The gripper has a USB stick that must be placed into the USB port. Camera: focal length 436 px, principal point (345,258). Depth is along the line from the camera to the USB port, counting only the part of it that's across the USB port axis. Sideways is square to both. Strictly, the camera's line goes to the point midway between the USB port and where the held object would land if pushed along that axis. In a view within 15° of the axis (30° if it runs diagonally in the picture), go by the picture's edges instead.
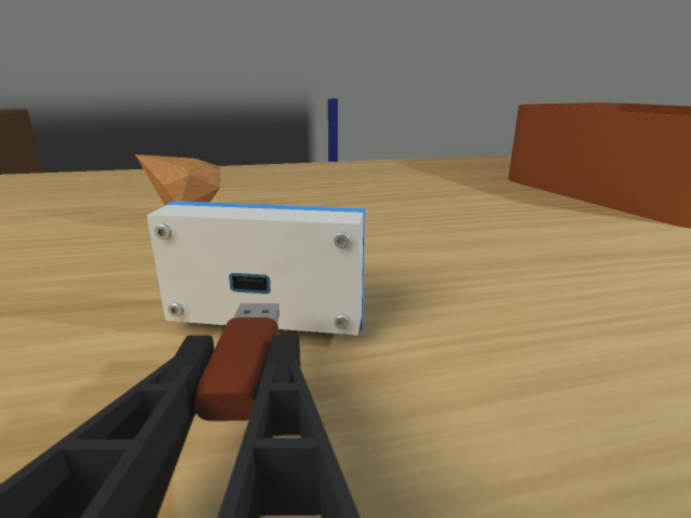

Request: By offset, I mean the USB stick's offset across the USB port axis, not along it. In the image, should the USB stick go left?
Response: Yes
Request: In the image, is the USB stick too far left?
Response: No
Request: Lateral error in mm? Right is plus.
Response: 8 mm
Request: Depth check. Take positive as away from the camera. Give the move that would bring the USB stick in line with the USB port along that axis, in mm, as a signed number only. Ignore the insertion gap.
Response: +7
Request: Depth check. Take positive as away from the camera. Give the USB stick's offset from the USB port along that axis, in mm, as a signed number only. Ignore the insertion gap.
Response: -7
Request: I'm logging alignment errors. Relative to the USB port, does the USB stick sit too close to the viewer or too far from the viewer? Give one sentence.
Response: It sits too close to the viewer.
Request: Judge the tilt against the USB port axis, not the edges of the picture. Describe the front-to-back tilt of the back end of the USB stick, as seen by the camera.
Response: Leaning toward the camera
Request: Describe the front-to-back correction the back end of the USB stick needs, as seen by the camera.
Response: Leaning away from the camera
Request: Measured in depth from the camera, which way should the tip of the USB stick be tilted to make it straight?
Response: Toward the camera
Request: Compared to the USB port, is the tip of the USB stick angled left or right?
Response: Left.
